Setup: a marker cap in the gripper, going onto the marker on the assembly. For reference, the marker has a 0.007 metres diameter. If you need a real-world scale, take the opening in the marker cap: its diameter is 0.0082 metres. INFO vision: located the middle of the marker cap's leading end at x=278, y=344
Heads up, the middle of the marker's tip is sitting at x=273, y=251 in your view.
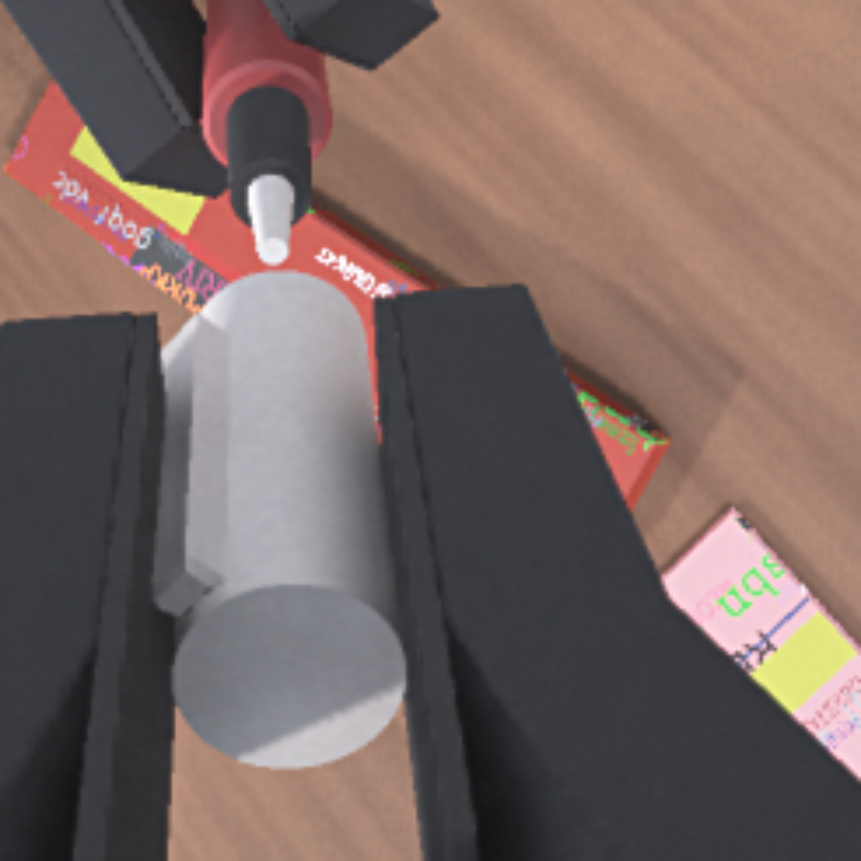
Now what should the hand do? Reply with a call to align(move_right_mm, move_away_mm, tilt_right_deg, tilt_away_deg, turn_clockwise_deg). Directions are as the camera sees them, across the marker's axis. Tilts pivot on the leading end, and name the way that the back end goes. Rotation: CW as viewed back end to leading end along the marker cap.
align(-0.1, -0.2, 0, 0, 0)
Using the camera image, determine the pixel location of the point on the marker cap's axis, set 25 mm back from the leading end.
x=287, y=619
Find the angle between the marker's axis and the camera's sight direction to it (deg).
30°
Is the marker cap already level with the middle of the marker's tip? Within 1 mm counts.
No
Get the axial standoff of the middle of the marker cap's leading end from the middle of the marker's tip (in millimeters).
12 mm
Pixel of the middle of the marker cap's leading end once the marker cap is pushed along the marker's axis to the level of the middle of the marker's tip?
x=274, y=253
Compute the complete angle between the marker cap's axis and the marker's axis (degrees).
0°
